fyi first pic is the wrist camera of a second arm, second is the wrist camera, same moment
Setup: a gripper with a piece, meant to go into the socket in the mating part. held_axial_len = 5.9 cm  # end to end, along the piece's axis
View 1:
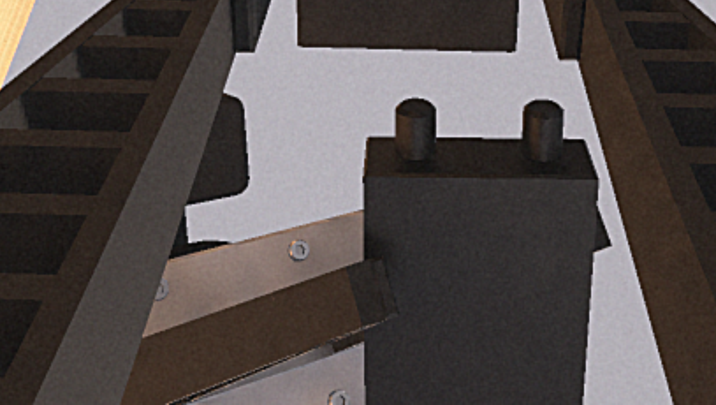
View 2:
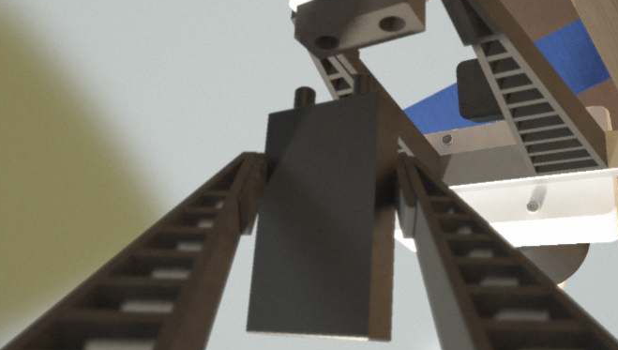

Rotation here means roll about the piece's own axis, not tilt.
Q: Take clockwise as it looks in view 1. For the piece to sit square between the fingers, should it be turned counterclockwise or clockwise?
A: counterclockwise
